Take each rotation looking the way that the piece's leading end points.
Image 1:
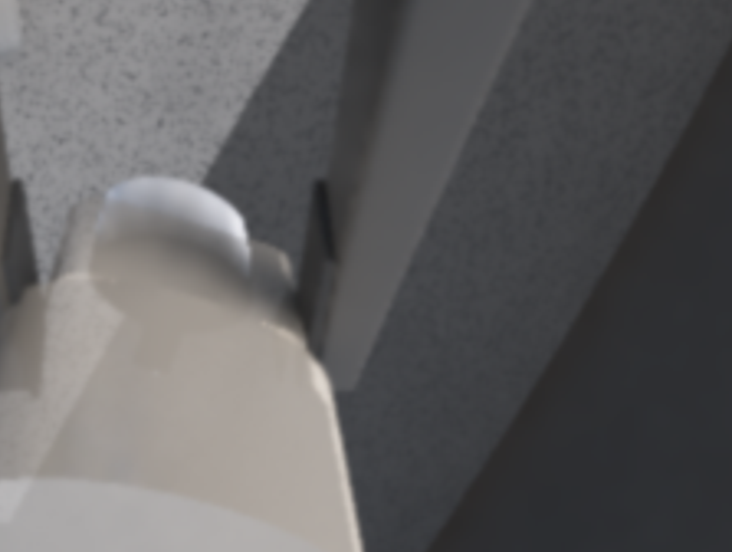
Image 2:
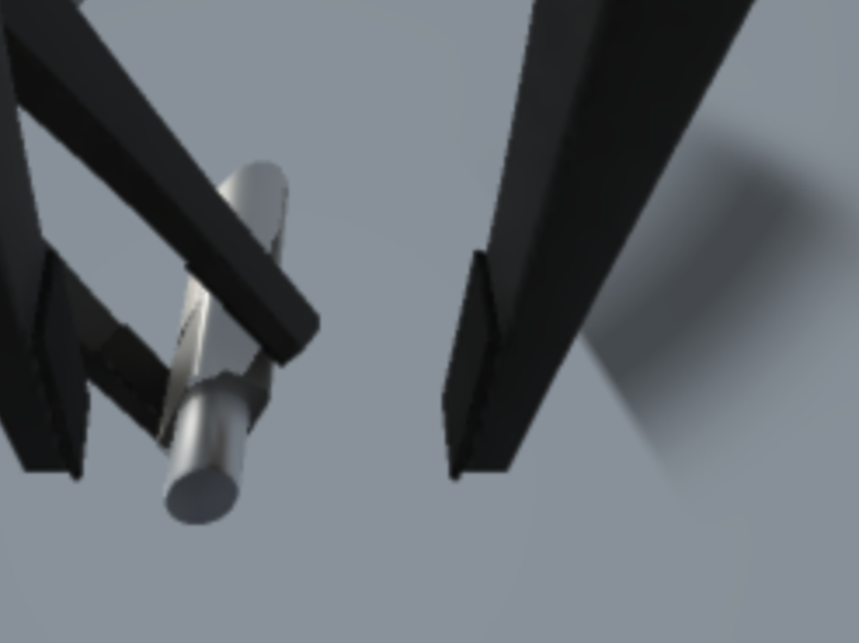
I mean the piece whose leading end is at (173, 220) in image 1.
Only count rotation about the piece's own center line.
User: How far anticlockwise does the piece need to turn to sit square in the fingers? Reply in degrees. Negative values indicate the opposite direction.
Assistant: +18
